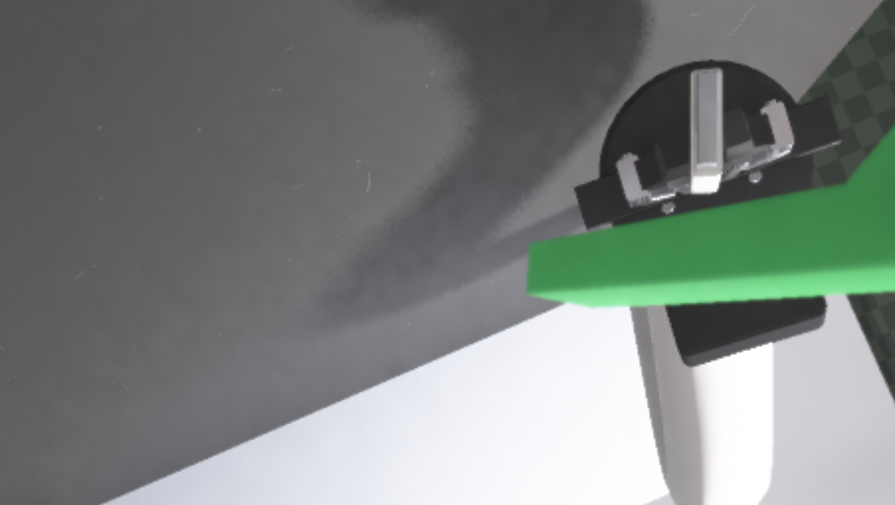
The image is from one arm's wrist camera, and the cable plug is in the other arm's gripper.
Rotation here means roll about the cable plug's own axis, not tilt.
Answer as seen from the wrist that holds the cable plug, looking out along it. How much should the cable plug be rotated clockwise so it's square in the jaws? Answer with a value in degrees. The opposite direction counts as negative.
16
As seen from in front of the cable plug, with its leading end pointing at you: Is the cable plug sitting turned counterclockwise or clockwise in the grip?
clockwise
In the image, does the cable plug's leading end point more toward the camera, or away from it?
toward
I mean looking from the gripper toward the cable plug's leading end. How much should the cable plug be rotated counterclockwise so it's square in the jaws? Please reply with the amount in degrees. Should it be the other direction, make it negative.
-16
